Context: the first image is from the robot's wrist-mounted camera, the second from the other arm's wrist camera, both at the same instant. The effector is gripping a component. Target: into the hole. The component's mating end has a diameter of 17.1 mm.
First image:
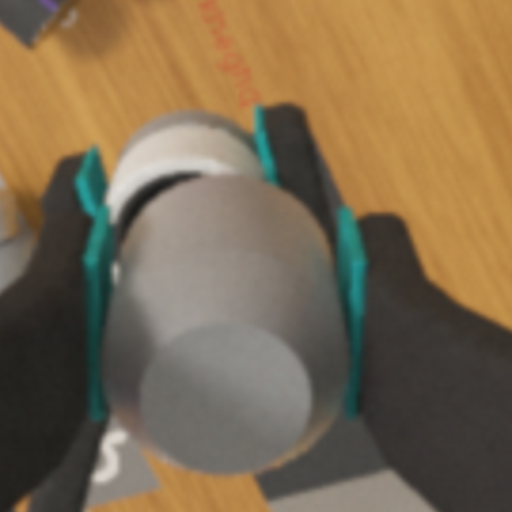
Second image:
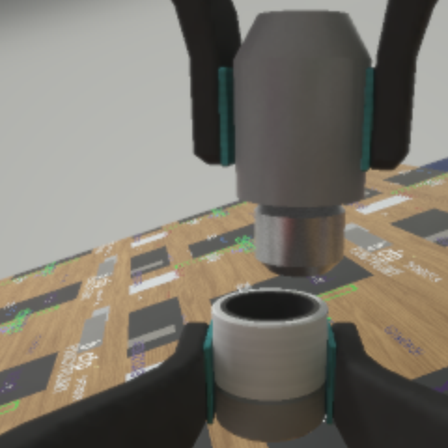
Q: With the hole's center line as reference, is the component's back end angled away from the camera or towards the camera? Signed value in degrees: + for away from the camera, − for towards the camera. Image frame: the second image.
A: 0.0
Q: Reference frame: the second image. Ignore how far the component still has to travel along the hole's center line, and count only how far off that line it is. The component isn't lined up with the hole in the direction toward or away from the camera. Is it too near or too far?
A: Too far
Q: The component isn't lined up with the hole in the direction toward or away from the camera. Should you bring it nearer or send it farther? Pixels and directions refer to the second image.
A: Nearer
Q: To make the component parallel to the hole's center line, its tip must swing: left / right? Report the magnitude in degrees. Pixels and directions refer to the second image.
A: 0.0 deg
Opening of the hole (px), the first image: [188, 244]
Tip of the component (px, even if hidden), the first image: [226, 234]
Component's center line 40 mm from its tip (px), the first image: [225, 380]
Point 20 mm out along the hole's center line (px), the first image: [183, 305]
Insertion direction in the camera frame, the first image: [-0.04, -0.37, 0.93]
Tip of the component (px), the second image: [298, 268]
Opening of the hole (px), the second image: [270, 305]
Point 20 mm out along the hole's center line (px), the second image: [270, 201]
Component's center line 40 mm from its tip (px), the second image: [302, 41]
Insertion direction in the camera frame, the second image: [0.00, 0.93, 0.38]
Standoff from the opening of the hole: 7 mm
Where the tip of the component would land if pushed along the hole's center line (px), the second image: [298, 301]
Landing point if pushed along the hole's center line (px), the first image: [226, 216]
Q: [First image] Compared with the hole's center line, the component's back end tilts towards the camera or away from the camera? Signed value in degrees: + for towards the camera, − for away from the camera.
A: 0.0
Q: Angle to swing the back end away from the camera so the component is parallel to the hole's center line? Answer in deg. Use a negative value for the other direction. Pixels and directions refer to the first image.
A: 0.0
